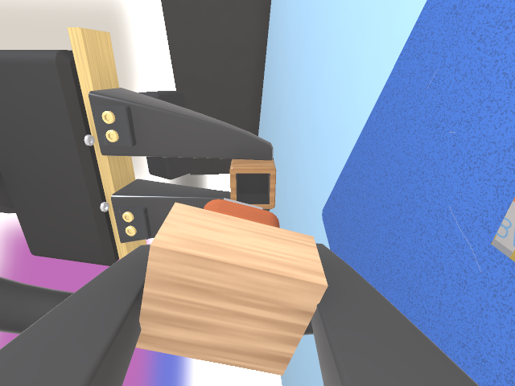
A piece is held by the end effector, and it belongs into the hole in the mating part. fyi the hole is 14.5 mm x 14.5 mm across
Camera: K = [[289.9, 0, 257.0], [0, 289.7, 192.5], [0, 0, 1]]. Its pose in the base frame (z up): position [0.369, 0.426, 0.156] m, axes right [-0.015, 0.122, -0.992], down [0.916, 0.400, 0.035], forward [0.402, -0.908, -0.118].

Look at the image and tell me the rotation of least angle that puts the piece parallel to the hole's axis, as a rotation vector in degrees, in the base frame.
[-2, 0, 2]
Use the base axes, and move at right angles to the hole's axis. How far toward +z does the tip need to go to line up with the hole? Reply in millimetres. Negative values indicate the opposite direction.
-5.2
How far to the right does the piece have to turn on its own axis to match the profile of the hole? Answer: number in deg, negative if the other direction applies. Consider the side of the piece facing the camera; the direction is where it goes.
-15
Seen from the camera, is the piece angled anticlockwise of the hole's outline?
No
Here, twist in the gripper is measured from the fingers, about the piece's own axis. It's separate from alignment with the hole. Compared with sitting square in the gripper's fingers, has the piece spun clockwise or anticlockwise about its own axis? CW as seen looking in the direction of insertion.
Clockwise
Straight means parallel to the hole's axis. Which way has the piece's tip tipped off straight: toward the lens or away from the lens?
Toward the lens, by 2°.
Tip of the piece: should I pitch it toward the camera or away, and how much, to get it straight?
Away, 2°
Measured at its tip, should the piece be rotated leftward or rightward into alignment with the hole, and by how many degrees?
Leftward, 2°
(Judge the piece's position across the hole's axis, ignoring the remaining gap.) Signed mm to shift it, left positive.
-5.2 mm
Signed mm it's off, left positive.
5.2 mm
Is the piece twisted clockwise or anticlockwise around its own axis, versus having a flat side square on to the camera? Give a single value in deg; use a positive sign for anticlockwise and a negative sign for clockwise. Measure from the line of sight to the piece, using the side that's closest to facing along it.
-7
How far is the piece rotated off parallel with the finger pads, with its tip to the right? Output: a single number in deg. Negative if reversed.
+2
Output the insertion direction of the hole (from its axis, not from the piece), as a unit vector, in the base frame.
[0.00, -0.99, -0.10]
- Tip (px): [238, 218]
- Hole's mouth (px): [253, 189]
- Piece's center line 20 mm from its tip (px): [233, 254]
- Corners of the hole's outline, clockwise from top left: [235, 173], [270, 173], [269, 204], [236, 204]
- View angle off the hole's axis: 23°
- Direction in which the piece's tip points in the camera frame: [0.01, -0.43, 0.90]
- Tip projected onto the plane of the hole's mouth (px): [241, 188]
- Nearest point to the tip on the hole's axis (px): [253, 218]
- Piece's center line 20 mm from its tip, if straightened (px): [236, 252]
